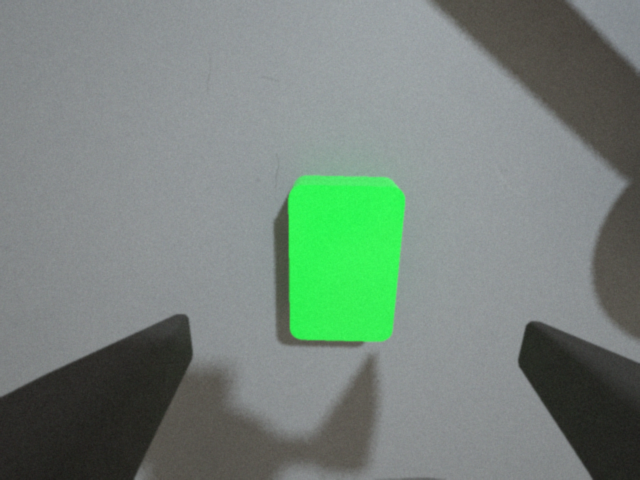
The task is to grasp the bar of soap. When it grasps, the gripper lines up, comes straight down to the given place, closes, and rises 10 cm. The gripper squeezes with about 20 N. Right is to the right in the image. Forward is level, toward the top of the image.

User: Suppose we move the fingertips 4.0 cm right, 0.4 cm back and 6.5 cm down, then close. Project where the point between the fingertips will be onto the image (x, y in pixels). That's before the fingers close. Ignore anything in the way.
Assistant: (428, 267)

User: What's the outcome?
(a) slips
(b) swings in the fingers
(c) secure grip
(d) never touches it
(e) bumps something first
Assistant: e
